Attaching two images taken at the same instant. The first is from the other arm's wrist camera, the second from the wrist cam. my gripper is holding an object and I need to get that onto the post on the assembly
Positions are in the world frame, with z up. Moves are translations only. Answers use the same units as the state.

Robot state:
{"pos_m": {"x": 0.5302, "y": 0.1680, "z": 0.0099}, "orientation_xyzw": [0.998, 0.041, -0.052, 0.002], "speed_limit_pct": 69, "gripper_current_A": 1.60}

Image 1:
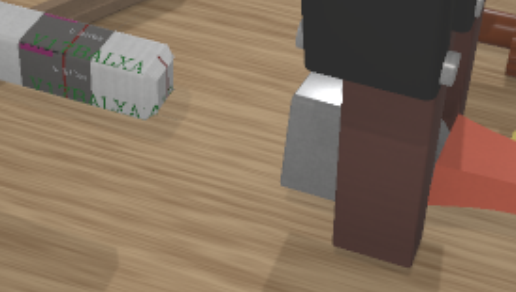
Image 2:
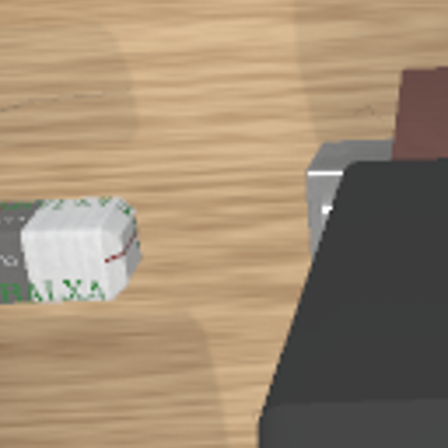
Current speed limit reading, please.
69%
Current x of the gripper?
0.5302
